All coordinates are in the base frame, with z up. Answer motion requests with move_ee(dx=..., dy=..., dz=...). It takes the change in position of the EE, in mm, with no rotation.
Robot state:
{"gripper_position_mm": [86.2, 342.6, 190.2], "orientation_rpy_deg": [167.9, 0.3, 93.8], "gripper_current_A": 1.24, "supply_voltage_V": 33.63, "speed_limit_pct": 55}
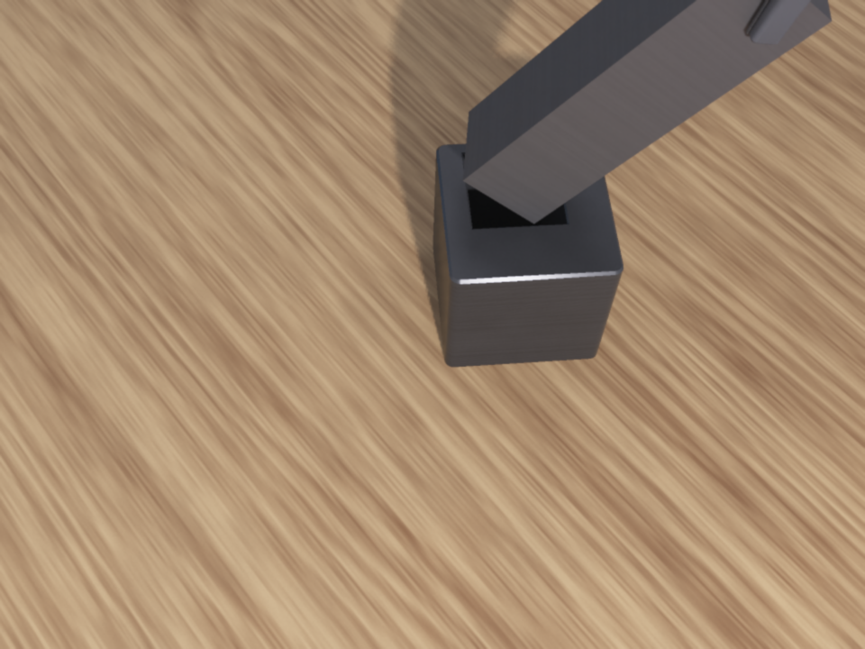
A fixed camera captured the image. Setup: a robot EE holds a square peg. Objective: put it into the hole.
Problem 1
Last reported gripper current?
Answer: 1.24 A
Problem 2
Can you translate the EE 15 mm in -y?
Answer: move_ee(dx=0.0, dy=-15.0, dz=0.0)
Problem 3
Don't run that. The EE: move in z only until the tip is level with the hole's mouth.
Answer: move_ee(dx=0.0, dy=0.0, dz=-14.3)
